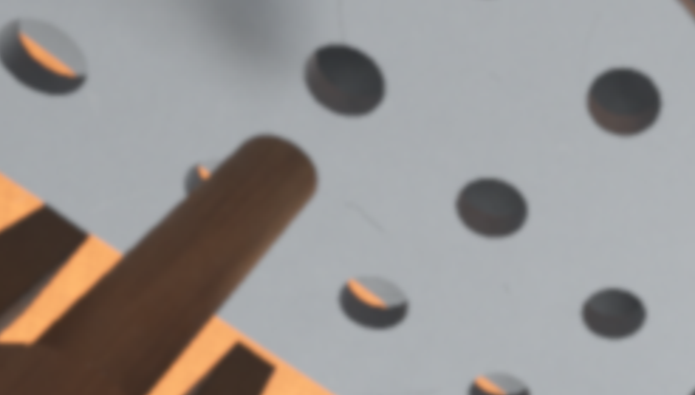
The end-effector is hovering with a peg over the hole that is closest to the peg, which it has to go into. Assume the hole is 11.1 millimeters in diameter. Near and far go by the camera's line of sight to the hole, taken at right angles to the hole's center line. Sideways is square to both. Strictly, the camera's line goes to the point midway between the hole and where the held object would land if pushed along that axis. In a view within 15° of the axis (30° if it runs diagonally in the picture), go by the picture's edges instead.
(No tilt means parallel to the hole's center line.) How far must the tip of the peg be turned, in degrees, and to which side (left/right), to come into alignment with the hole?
7.1 degrees, left
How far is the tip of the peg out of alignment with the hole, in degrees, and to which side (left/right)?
7.1 degrees, right
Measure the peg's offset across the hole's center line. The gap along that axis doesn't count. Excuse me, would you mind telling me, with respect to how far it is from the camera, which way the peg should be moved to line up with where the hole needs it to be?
Nearer the camera
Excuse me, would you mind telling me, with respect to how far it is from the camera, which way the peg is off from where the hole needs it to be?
Too far from the camera
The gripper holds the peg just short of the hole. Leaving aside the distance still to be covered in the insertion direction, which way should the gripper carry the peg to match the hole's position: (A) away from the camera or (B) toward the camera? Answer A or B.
B
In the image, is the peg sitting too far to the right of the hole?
No
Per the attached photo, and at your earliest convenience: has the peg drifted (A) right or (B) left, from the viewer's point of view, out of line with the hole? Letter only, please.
B
